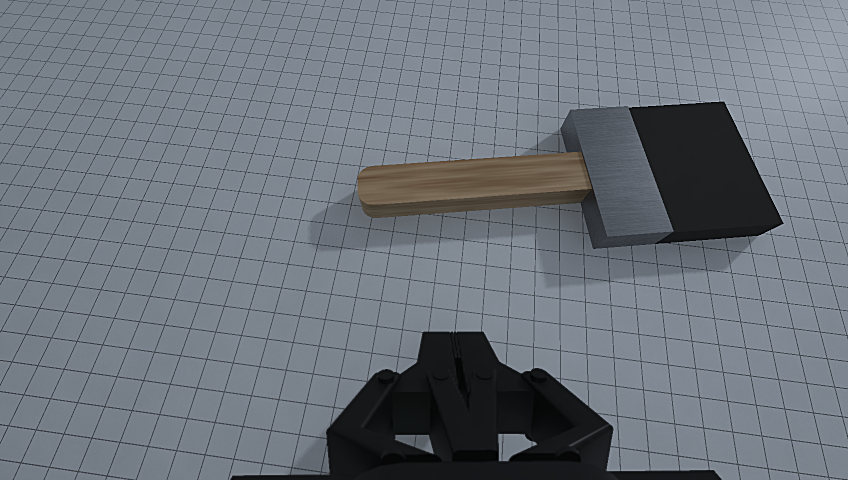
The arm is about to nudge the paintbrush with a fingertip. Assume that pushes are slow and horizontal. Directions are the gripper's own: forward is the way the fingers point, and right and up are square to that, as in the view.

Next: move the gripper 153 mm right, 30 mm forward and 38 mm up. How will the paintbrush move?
It slides along with almost no turn.

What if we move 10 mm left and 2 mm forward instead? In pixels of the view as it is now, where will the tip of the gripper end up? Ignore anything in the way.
[424, 345]
